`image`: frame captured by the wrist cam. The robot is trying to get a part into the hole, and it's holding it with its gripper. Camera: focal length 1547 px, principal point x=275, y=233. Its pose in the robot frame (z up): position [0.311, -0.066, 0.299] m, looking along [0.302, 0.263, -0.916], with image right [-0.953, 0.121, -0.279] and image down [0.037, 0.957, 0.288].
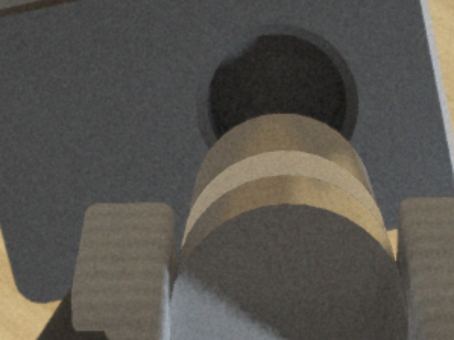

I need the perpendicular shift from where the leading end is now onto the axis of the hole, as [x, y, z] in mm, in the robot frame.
[0.0, 0.1, 0.0]
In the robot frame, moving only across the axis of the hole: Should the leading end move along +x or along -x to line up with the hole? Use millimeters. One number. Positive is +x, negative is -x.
0
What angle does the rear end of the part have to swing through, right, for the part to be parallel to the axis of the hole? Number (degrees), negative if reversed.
0
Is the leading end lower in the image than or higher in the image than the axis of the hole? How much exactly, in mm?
0 mm
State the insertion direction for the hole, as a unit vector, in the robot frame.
[0.29, 0.03, -0.96]
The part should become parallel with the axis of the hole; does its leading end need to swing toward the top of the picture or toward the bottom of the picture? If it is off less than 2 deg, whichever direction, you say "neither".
neither
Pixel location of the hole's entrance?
x=277, y=105
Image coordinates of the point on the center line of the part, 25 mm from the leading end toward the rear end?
x=284, y=247
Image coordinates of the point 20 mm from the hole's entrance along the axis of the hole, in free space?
x=278, y=124
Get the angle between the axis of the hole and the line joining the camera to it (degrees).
9 deg
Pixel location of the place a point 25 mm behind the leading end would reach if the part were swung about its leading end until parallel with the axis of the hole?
x=284, y=247
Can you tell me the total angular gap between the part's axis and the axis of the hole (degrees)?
0 deg
